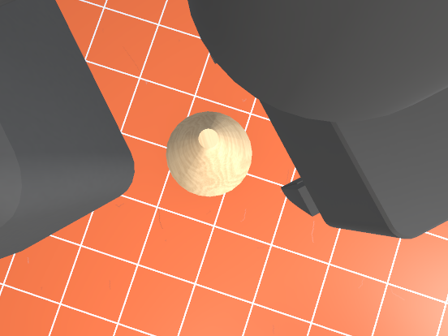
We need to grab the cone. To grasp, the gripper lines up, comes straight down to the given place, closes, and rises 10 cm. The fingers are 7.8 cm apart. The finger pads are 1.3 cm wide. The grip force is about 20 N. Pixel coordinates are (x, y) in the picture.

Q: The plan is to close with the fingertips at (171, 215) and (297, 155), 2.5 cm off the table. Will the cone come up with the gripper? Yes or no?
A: No
